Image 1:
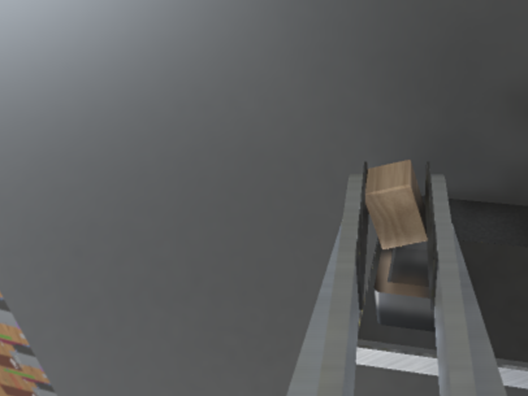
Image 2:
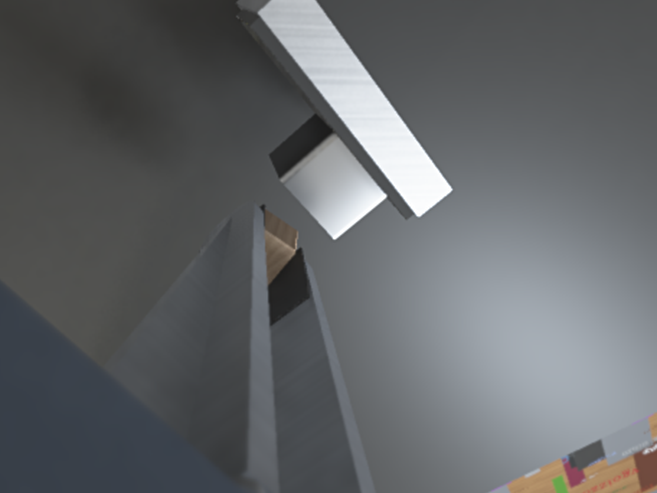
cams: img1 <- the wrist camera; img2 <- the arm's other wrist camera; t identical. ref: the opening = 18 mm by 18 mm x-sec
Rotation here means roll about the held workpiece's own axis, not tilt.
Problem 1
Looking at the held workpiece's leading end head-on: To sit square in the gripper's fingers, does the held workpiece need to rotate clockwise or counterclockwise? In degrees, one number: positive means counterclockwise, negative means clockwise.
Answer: -1
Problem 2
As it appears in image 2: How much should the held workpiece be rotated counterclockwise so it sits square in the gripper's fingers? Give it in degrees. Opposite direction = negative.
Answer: -1
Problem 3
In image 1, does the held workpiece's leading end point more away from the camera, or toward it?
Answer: Away
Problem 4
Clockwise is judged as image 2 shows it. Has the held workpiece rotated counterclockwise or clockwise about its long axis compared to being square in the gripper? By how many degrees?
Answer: 1° counterclockwise
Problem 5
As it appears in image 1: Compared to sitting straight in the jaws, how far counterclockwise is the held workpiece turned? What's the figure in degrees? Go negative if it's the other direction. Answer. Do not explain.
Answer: -1
